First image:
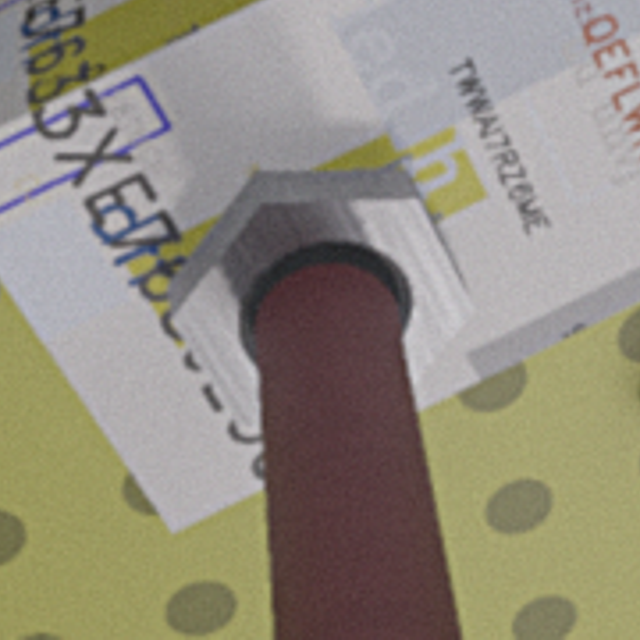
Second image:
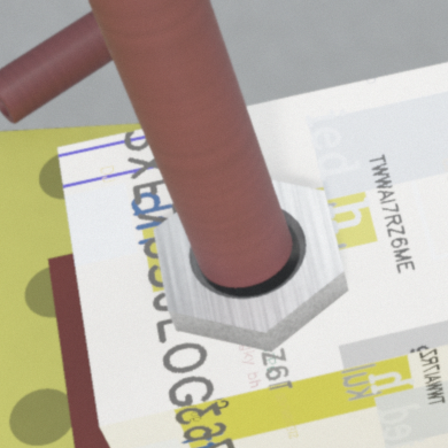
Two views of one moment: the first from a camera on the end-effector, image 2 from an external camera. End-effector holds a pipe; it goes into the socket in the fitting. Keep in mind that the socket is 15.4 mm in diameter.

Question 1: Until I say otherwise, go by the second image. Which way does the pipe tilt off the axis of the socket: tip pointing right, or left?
Right
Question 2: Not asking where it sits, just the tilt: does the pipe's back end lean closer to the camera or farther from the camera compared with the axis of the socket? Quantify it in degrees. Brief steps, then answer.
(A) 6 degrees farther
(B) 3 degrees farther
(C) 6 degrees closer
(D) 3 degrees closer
If it were straight, the pipe would be seen about 37° from end-on
It's seen about 43° from end-on
Its back end leans 43 - 37 = 6° farther from the camera, so its tip points closer to the camera
Answer: A
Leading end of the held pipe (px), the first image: (327, 327)
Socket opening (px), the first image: (326, 314)
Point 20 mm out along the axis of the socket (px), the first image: (363, 458)
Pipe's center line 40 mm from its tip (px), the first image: (366, 631)
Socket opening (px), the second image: (247, 249)
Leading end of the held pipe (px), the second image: (245, 250)
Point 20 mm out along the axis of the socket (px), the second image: (222, 167)
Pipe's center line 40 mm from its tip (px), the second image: (169, 50)
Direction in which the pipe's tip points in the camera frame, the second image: [0.10, 0.57, 0.82]
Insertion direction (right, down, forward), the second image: [0.03, 0.49, 0.87]
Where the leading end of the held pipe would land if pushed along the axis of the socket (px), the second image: (246, 254)
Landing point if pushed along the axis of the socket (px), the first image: (326, 321)
